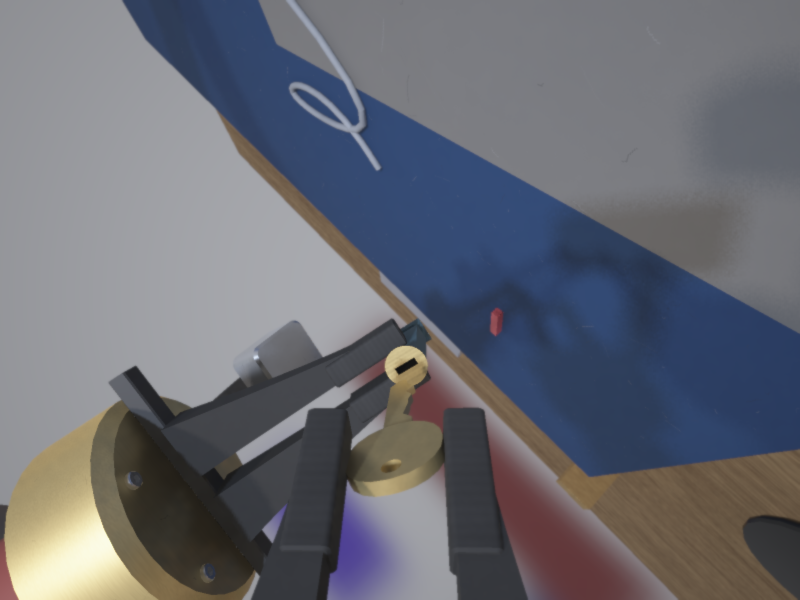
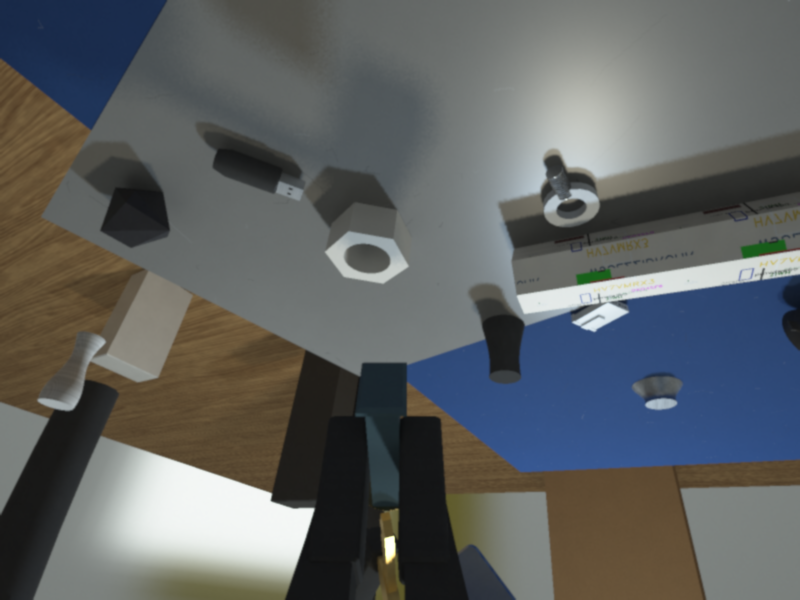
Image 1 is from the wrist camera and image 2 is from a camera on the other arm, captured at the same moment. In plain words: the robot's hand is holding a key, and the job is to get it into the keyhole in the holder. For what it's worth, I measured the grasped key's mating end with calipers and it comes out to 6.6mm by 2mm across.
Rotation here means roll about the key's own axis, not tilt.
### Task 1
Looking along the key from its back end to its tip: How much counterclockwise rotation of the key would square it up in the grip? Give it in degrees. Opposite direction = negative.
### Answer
-16
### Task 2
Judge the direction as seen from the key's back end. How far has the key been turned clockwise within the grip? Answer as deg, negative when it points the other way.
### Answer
-16
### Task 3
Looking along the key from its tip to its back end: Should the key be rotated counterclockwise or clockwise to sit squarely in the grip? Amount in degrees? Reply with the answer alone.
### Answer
16° counterclockwise
